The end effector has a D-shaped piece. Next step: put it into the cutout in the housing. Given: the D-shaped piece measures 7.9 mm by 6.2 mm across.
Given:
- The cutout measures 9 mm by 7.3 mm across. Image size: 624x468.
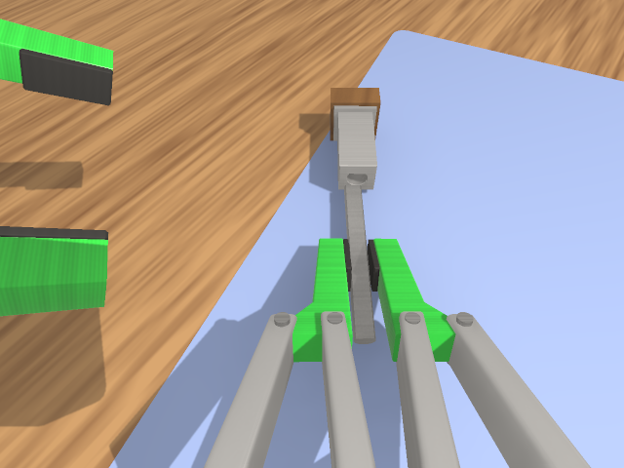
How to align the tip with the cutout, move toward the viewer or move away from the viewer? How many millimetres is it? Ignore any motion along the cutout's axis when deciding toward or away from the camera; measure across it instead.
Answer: 3.7 mm toward
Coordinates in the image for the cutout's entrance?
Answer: (357, 178)
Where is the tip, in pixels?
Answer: (352, 188)
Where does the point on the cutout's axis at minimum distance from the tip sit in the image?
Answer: (357, 182)
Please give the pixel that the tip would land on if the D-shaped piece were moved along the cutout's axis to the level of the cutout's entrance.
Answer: (352, 184)
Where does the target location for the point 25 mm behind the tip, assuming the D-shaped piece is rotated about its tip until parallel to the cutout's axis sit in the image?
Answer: (354, 234)
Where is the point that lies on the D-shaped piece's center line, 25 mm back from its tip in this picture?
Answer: (356, 233)
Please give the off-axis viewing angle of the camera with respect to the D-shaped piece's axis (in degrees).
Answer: 48.9
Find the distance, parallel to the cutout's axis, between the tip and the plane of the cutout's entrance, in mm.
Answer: 2.4 mm
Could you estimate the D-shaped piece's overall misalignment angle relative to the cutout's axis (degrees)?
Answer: 2.0
